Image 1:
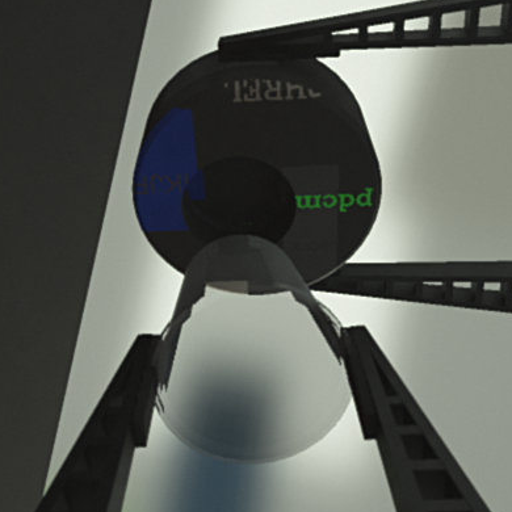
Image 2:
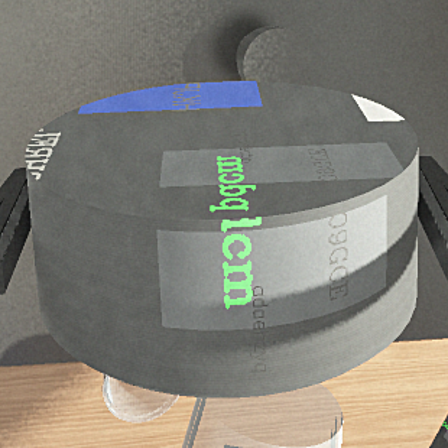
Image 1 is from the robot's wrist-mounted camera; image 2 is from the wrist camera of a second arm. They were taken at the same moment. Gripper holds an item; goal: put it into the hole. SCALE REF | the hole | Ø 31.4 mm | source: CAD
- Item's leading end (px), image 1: (240, 288)
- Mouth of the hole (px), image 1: (238, 207)
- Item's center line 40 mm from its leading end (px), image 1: (253, 378)
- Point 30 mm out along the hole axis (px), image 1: (238, 273)
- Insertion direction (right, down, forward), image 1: [0.02, -0.53, 0.85]
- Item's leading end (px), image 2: (271, 399)
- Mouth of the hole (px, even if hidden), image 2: (236, 268)
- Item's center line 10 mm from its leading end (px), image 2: (262, 446)
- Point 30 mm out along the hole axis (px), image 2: (242, 408)
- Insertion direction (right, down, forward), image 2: [-0.05, -0.98, -0.20]
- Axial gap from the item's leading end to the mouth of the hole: 28.2 mm
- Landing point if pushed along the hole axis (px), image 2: (267, 268)
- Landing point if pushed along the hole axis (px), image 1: (240, 225)

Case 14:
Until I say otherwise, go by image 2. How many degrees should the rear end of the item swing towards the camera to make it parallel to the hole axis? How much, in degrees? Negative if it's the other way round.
-5

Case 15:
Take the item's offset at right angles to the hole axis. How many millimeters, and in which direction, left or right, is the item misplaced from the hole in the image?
5.8 mm, right

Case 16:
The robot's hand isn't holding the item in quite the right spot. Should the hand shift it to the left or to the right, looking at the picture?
It should shift it to the left.
